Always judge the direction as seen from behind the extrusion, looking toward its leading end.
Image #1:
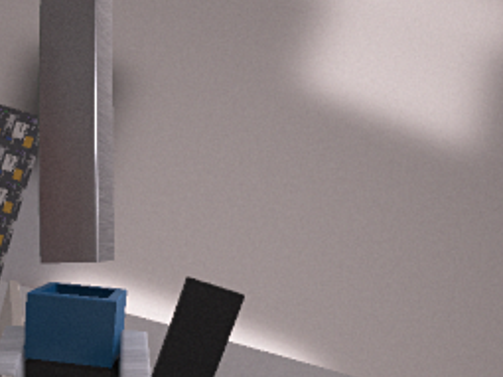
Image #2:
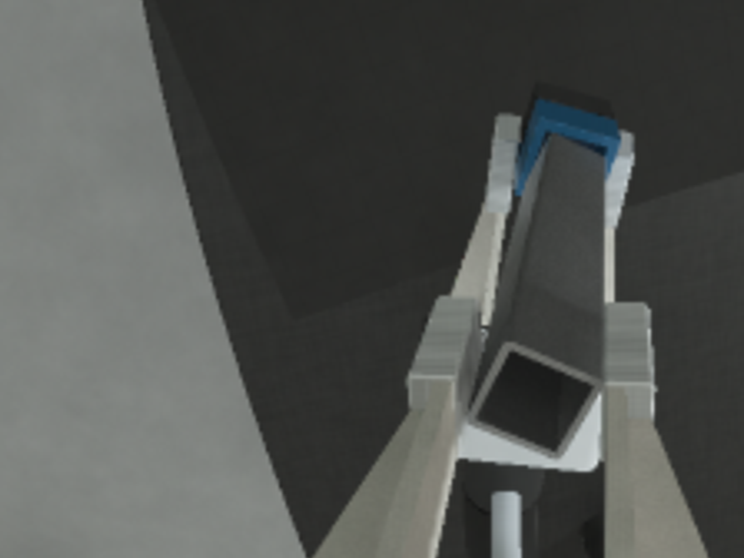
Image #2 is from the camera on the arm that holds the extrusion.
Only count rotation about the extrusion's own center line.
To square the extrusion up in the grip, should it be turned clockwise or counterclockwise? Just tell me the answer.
counterclockwise

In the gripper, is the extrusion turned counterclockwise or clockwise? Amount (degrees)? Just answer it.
clockwise, 25°
